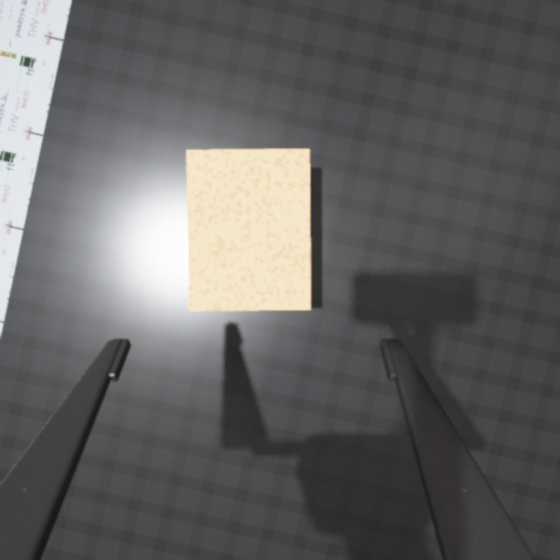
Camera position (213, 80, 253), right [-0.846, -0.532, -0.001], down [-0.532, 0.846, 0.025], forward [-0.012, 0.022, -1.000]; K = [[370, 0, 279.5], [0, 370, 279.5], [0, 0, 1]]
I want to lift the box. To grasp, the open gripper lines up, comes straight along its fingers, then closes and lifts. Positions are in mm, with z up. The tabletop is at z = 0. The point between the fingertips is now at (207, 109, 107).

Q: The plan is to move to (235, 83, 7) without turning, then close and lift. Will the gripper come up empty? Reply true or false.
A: false

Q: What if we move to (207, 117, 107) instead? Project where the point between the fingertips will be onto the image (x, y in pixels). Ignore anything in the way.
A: (244, 358)

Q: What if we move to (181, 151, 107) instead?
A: (253, 464)

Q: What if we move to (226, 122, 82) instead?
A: (209, 332)

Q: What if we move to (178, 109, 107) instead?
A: (316, 380)
